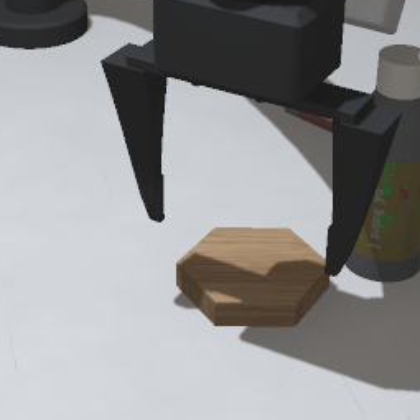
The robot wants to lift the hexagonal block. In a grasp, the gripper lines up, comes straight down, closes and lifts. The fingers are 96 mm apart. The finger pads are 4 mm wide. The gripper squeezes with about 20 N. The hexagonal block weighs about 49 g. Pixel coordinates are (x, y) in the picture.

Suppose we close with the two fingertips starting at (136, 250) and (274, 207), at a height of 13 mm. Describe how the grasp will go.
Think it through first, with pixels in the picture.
Way in: clear.
Between the pads: nothing. They close 4 mm to the side of it.
Answer: The fingers miss it, and close on air.
